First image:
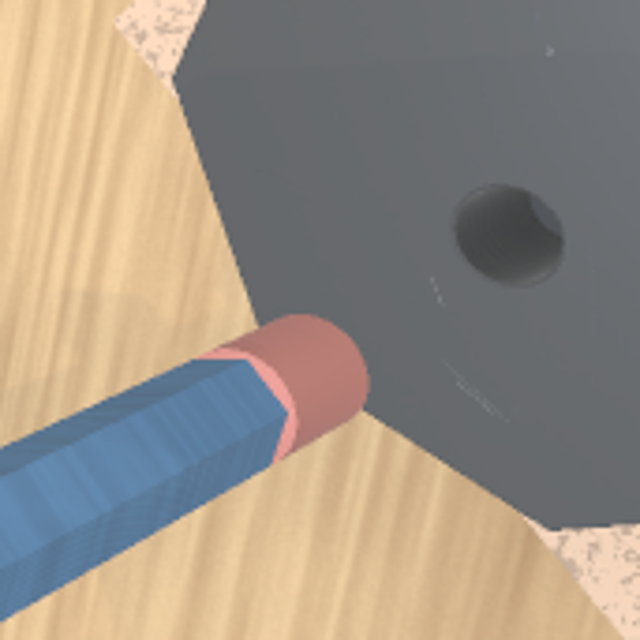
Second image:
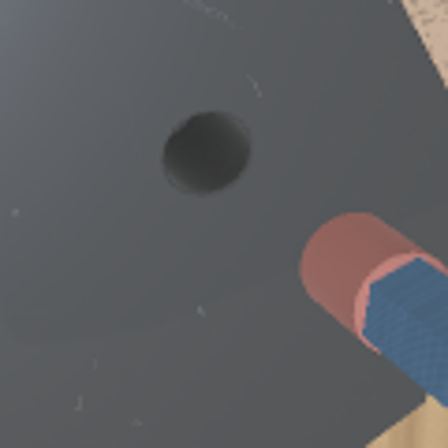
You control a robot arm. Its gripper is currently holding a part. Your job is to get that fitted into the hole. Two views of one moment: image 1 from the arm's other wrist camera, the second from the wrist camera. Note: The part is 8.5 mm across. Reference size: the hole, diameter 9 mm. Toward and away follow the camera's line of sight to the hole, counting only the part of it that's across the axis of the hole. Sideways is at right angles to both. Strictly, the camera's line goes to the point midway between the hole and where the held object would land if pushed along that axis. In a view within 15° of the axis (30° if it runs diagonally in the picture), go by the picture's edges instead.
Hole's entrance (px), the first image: (506, 236)
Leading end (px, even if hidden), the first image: (316, 367)
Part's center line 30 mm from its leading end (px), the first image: (104, 477)
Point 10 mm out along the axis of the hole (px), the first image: (468, 255)
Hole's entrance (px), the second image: (208, 153)
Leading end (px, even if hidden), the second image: (344, 256)
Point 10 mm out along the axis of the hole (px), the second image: (236, 180)
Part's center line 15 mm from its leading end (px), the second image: (418, 314)
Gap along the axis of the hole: 41.9 mm
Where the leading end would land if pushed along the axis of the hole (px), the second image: (207, 130)
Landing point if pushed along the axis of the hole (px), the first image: (503, 264)
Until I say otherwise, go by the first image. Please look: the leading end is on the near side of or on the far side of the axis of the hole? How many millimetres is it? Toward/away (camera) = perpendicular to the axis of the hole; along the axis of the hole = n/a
Far side, 1.8 mm
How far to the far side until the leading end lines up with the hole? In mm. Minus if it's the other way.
-1.8
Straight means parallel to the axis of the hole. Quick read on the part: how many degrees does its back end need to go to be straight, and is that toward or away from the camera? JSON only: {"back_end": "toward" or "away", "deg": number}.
{"back_end": "toward", "deg": 2}
